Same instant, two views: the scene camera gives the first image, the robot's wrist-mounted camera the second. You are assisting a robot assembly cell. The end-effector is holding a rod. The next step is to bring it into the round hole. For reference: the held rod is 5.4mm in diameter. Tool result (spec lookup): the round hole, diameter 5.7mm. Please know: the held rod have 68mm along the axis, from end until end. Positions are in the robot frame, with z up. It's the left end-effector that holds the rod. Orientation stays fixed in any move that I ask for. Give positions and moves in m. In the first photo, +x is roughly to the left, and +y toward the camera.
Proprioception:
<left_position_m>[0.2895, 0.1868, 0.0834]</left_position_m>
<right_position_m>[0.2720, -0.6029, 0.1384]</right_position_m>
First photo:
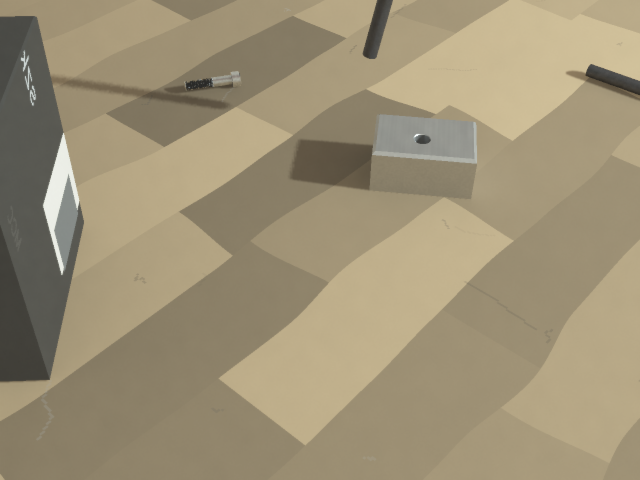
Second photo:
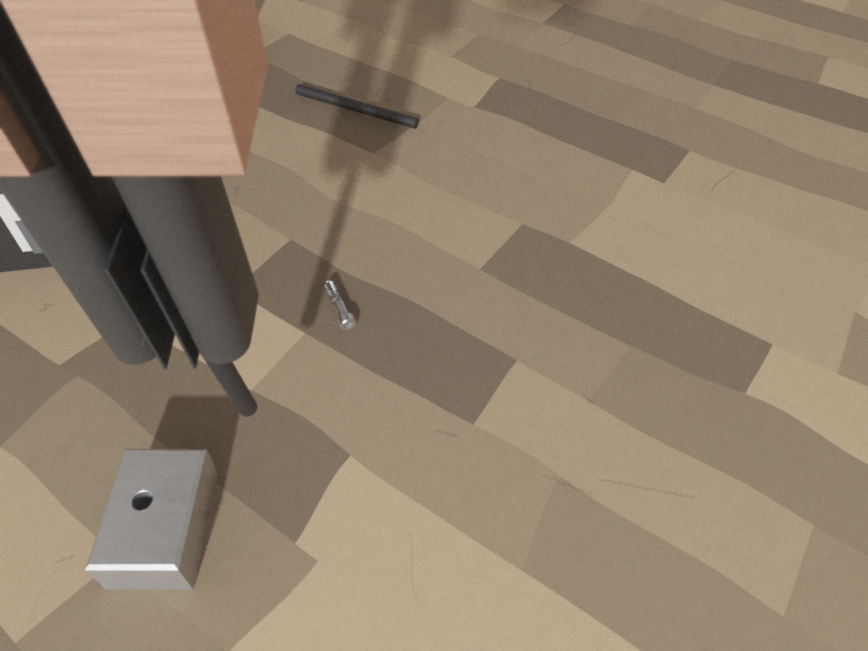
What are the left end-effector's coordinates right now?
[0.2895, 0.1868, 0.0834]
